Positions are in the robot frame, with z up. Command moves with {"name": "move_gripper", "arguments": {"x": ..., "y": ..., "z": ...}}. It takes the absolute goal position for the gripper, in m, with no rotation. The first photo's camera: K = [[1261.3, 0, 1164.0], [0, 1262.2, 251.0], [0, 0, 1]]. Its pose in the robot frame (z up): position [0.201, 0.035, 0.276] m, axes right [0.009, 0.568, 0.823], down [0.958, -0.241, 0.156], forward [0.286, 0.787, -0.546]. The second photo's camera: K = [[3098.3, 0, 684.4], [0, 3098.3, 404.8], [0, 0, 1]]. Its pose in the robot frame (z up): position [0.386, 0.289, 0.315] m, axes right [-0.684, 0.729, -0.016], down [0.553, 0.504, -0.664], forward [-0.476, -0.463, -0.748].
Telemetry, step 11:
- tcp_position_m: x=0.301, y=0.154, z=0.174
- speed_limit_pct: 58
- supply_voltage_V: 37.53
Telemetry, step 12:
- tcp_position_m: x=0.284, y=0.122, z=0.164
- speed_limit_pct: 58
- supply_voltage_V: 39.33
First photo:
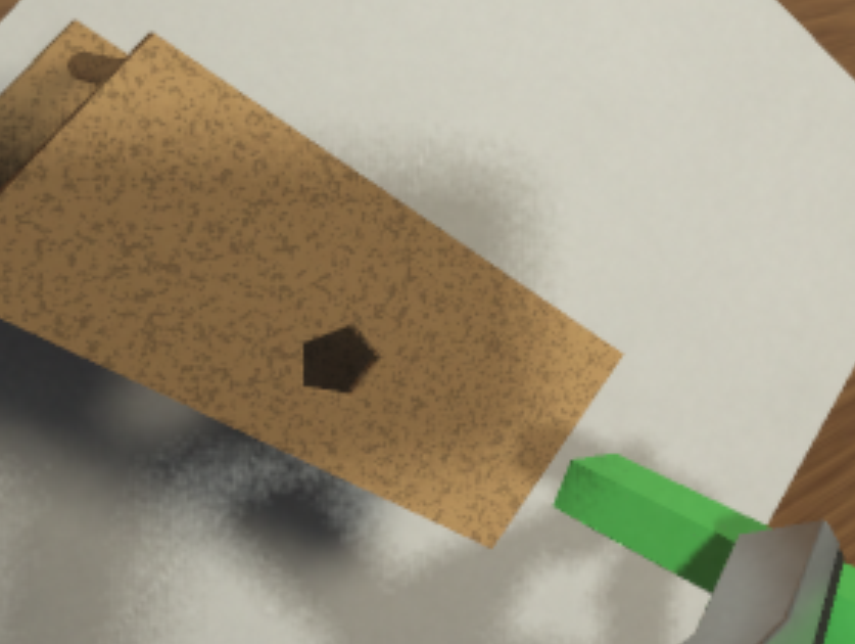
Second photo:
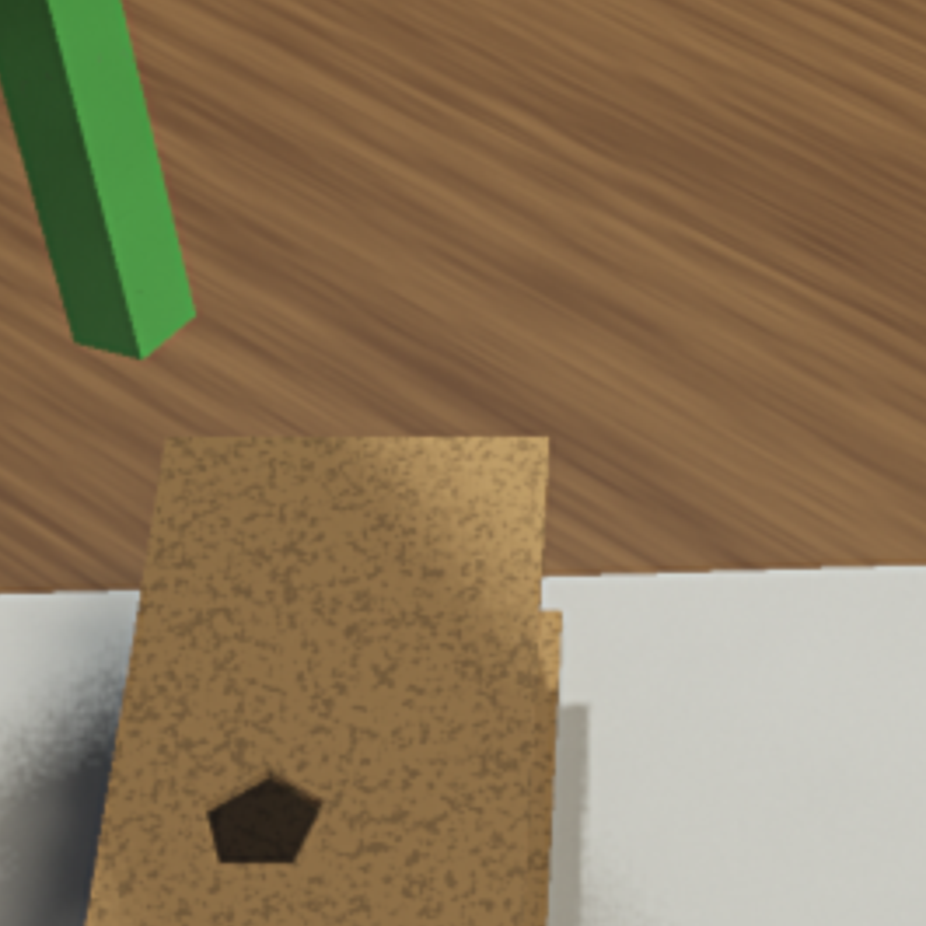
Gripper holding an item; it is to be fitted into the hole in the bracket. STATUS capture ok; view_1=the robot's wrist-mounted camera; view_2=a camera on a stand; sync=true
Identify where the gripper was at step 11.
x=0.301, y=0.154, z=0.174
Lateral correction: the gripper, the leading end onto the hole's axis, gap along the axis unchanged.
{"name": "move_gripper", "arguments": {"x": 0.282, "y": 0.123, "z": 0.164}}
